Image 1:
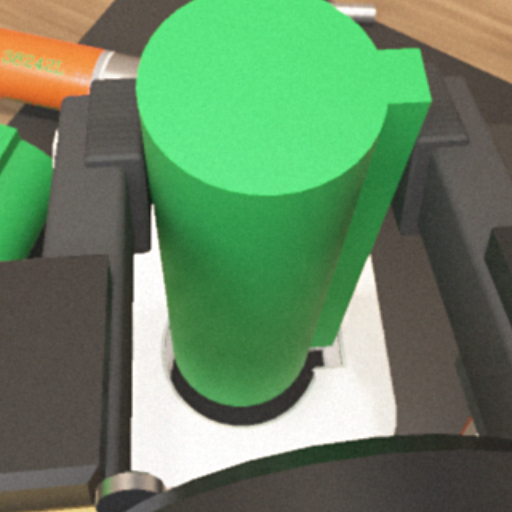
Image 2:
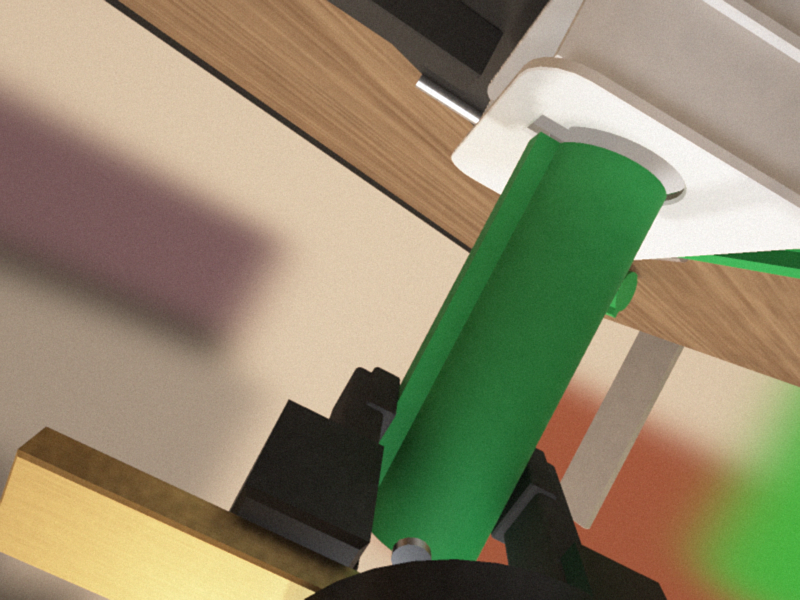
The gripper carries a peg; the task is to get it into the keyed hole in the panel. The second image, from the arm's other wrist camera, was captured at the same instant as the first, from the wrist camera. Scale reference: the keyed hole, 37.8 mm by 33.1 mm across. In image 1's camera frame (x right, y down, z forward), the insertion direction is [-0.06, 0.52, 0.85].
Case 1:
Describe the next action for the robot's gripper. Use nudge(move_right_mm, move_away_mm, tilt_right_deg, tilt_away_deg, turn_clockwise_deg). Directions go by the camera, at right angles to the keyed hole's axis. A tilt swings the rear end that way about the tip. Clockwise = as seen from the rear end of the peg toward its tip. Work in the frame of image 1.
nudge(0.4, -1.6, 0, 0, 0)
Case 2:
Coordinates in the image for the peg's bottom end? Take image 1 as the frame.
(240, 335)
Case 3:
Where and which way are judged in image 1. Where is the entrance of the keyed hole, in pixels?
(241, 345)
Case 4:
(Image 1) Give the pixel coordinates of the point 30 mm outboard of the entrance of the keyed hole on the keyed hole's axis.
(246, 297)
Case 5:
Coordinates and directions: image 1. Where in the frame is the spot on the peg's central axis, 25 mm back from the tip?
(244, 295)
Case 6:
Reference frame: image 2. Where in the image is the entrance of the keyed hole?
(610, 168)
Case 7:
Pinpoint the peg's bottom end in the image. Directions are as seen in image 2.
(604, 176)
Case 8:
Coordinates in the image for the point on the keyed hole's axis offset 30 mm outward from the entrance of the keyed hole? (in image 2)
(551, 281)
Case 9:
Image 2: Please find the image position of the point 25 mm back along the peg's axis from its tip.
(555, 268)
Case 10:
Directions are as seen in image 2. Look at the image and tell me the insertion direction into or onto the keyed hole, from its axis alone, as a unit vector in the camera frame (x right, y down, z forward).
[0.47, -0.88, 0.01]
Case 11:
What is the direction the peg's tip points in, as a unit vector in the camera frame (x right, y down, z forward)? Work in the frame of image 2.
[0.47, -0.88, 0.01]
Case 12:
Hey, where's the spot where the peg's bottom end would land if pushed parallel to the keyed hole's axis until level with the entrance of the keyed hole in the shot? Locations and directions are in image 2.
(607, 170)
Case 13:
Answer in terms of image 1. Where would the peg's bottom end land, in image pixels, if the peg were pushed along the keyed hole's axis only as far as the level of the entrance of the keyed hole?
(240, 338)
